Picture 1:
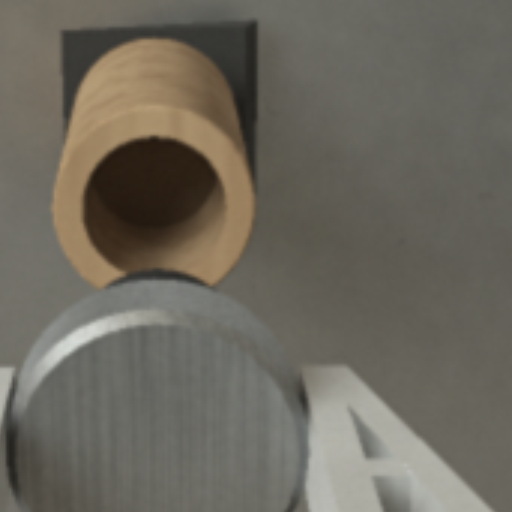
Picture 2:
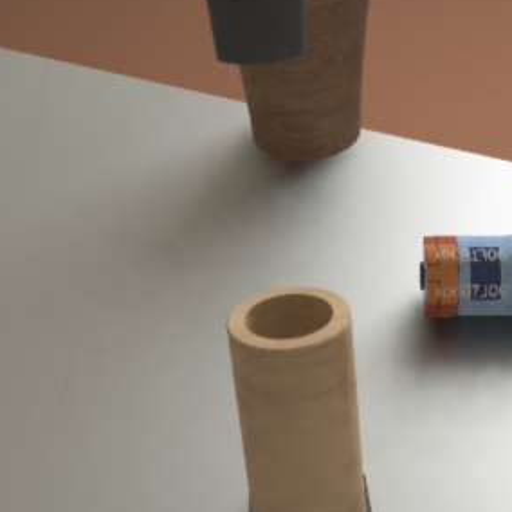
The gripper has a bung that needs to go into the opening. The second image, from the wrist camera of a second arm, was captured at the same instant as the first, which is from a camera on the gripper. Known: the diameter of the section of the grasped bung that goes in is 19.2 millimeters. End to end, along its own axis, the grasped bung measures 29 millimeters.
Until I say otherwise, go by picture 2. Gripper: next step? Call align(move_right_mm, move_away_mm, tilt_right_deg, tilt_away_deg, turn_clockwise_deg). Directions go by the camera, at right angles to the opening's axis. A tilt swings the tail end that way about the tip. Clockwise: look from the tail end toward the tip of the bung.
align(0.0, 0.4, 0, 0, 0)
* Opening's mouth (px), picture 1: [154, 208]
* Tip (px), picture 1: [157, 351]
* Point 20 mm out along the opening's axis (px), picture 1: [154, 248]
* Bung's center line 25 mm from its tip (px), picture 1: [157, 442]
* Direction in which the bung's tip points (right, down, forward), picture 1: [0.03, -0.39, 0.92]
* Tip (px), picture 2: [261, 54]
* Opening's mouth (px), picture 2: [288, 315]
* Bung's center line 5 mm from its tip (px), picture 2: [259, 29]
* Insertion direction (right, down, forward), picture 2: [0.06, 0.93, 0.37]
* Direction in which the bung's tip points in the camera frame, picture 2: [0.06, 0.93, 0.36]
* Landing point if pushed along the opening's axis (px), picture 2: [289, 316]
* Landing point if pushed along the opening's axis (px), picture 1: [157, 208]
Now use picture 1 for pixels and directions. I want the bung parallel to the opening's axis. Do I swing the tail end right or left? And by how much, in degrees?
Right, 0.2°
